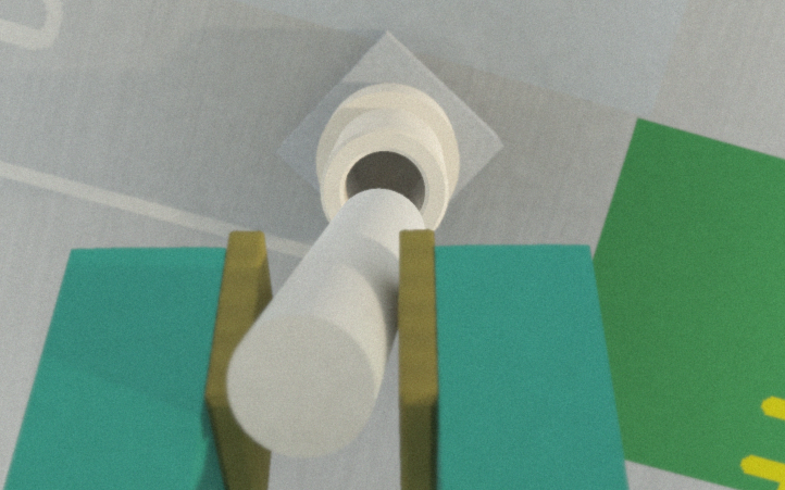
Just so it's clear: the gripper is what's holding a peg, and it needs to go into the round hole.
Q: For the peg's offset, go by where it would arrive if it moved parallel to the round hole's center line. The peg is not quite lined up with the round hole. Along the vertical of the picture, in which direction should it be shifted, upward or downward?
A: Upward

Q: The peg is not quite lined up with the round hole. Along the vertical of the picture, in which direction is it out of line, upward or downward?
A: Downward

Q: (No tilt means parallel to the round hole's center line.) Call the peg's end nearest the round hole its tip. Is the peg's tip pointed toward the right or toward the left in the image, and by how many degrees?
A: Toward the right, 4.7°

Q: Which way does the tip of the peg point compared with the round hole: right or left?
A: Right

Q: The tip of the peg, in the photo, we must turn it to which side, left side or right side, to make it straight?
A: left
